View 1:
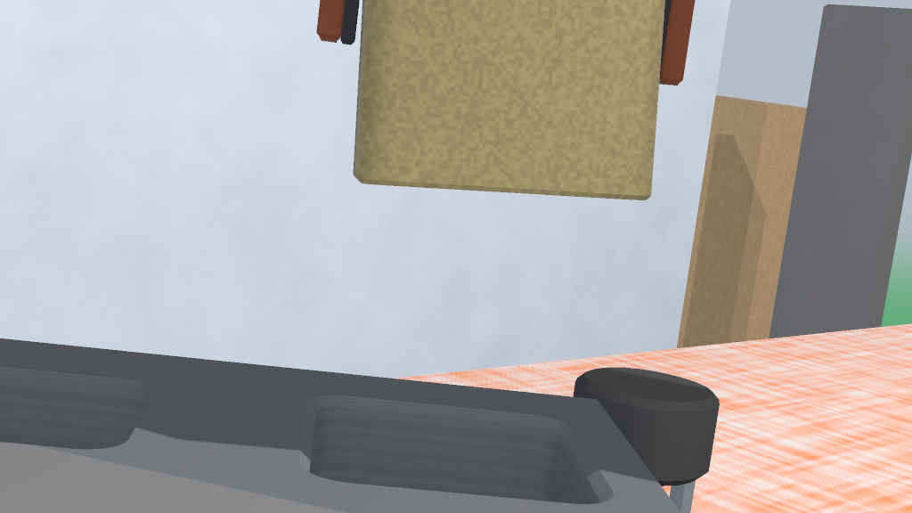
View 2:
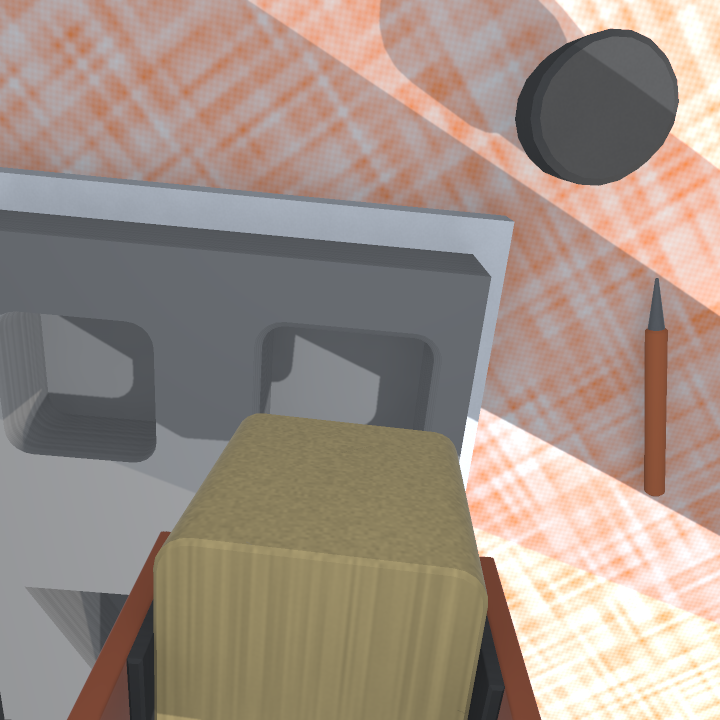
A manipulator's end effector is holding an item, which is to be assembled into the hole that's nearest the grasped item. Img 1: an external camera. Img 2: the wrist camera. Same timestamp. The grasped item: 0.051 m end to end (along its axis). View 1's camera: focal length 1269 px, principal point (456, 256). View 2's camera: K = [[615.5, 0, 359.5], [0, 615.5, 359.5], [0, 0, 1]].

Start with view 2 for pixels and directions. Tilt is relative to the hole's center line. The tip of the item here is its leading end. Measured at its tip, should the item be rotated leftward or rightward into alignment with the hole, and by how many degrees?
Leftward, 3°

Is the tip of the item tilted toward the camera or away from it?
away

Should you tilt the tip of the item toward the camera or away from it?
toward

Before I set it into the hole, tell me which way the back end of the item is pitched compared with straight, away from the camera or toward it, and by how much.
Toward the camera by 4°

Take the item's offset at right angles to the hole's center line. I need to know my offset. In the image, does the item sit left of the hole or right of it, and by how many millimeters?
Right of it, 1.1 mm

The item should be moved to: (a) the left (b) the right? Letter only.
a

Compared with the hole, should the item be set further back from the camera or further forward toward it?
Further forward

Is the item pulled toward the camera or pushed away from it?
pushed
